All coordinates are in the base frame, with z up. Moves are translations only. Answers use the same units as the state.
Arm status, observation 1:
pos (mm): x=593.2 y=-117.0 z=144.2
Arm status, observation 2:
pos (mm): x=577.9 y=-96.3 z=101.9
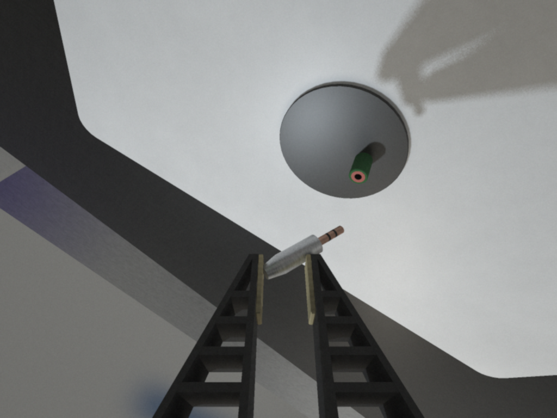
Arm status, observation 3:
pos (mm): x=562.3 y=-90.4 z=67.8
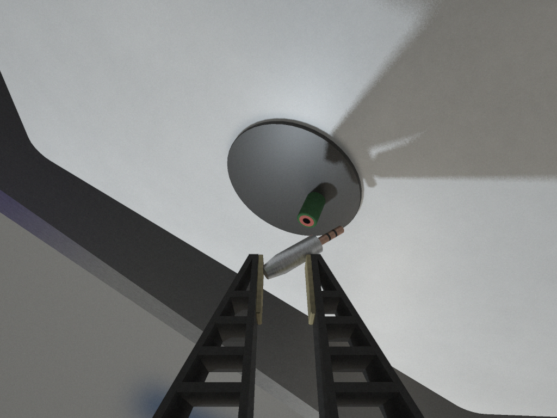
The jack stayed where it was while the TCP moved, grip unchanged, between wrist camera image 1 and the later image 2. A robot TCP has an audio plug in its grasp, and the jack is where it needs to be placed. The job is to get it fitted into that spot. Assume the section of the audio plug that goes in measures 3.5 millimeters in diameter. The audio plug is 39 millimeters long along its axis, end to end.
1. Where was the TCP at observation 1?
x=593.2 y=-117.0 z=144.2
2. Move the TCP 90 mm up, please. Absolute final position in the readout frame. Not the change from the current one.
x=562.3 y=-90.4 z=157.8
